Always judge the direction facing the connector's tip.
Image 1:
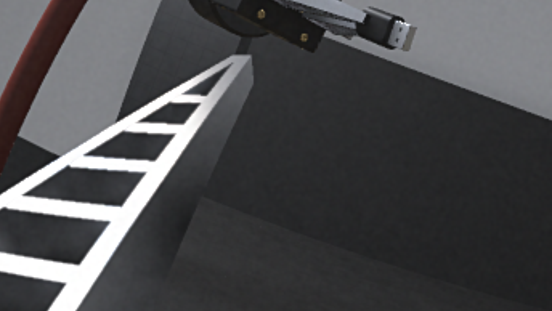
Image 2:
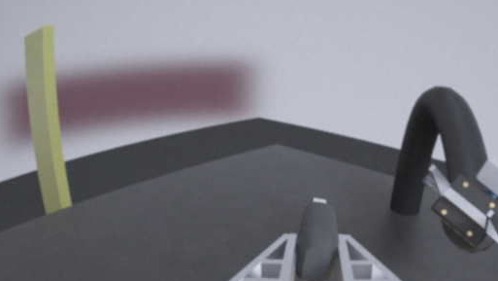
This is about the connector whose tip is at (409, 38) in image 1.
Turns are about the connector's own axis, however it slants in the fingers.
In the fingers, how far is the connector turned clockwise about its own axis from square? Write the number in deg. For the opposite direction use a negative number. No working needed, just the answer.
-10.8
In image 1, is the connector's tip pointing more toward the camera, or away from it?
toward
